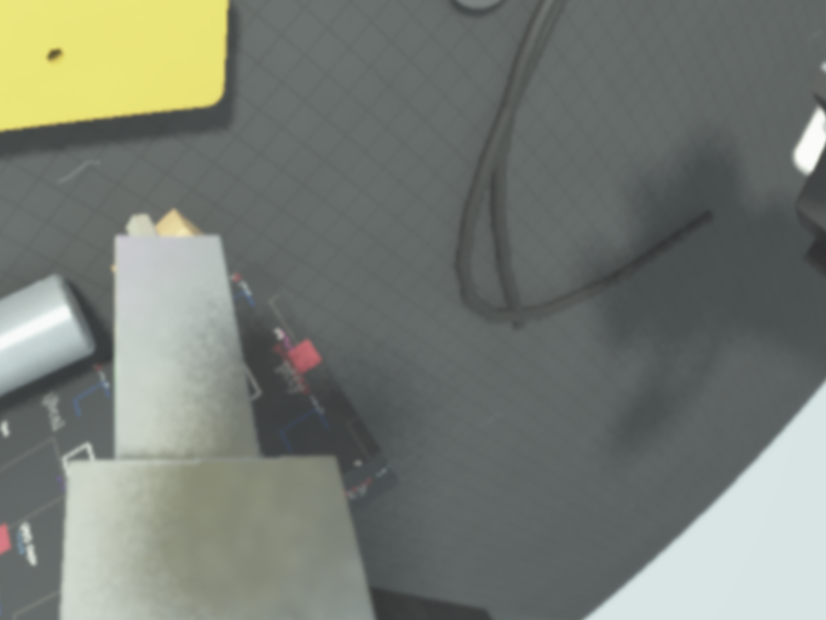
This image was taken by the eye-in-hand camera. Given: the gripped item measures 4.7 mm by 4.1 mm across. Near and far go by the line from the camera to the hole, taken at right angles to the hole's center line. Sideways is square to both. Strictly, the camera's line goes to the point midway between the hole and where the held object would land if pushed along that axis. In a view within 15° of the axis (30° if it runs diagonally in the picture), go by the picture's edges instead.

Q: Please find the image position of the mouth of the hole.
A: [55, 56]
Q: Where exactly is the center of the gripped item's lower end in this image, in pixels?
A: [140, 225]
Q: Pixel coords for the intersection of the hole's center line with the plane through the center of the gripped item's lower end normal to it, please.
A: [130, 200]
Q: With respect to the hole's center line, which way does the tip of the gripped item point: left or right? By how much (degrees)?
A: Can't tell exactly from this view: probably between 15 degrees left and 26 degrees right. I'd look again from closer, or from another side.
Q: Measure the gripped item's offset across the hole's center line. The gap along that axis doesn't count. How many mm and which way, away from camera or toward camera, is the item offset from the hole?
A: 5.5 mm away from the camera.
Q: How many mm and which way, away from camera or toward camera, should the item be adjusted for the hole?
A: 5.5 mm toward the camera.
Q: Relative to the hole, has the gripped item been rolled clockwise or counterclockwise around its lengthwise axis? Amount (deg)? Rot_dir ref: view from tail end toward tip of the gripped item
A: Unclear from this view: probably between 5 degrees clockwise and 24 degrees counterclockwise. A closer look or another angle would help.
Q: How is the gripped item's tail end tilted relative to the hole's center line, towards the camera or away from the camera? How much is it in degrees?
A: Can't tell exactly from this view: probably between 20 degrees towards and 25 degrees away. I'd look again from closer, or from another side.
